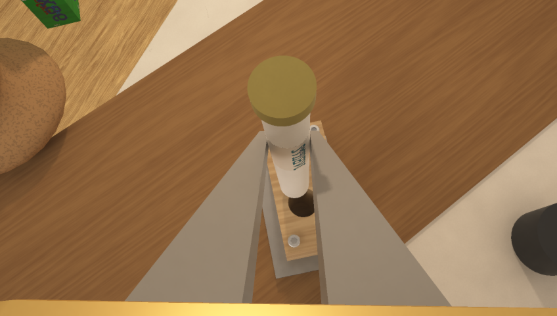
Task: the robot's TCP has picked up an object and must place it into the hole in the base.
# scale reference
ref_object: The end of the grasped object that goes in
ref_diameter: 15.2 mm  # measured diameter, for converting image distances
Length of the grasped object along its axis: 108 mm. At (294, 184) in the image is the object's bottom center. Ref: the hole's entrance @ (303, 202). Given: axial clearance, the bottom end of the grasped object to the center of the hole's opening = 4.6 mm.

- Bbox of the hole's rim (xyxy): [288, 187, 318, 217]
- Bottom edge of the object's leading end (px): (294, 197)
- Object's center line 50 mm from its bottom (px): (290, 154)
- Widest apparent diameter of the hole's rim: 30 px
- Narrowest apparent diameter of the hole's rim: 29 px
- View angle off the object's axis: 14°
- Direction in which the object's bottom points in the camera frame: [0.08, 0.29, 0.95]
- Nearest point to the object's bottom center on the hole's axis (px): (303, 200)
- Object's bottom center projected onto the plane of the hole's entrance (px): (294, 186)
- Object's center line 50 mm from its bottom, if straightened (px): (294, 151)
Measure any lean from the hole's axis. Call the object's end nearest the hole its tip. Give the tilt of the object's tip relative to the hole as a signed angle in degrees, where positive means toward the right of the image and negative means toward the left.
+2°
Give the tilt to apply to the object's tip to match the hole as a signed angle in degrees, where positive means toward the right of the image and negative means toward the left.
-2°
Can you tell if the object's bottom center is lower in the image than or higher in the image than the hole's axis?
Higher
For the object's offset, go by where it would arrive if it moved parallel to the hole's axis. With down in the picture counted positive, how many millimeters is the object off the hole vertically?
-8.7 mm
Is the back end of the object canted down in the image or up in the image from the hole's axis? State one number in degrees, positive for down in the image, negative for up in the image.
1
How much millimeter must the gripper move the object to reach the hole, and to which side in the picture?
4.5 mm to the right
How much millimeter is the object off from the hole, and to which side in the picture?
4.5 mm to the left
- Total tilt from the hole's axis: 2°
